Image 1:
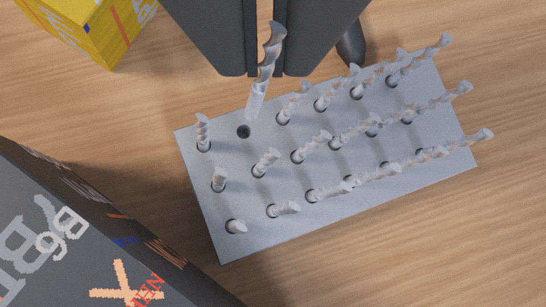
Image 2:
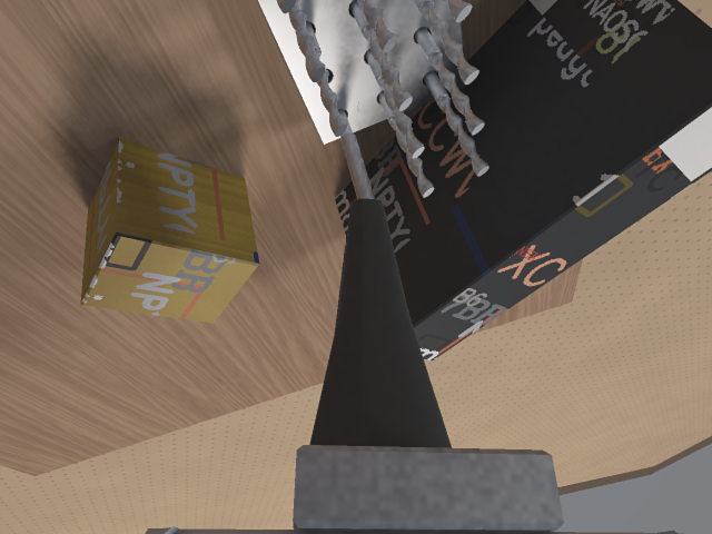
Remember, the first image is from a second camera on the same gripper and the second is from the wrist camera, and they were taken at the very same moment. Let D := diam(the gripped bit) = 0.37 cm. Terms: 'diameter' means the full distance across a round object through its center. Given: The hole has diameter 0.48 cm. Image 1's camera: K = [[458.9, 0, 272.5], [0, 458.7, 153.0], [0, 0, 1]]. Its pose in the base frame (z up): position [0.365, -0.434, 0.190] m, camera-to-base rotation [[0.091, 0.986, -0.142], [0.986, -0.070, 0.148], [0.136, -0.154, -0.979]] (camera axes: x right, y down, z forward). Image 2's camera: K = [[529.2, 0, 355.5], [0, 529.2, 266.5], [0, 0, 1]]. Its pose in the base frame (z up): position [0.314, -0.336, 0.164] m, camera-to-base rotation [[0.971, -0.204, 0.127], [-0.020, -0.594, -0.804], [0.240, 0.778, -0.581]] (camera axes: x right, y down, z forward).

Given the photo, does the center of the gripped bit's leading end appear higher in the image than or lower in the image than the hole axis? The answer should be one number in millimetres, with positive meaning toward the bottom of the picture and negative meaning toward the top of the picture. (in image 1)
0.5
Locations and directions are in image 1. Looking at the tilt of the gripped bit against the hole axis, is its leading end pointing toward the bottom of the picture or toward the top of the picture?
Down
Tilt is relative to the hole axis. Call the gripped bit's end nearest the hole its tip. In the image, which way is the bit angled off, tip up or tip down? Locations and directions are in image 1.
Tip down
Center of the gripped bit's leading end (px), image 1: (250, 114)
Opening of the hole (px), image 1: (243, 131)
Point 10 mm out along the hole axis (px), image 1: (246, 125)
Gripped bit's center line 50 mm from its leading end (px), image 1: (276, 33)
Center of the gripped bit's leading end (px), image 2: (348, 138)
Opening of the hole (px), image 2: (324, 76)
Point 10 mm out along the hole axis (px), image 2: (332, 98)
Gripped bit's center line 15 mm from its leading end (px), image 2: (360, 181)
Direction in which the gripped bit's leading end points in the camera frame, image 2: [-0.19, -0.78, 0.59]
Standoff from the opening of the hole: 26.1 mm
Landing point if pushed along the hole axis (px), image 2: (326, 76)
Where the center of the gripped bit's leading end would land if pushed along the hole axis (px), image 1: (243, 133)
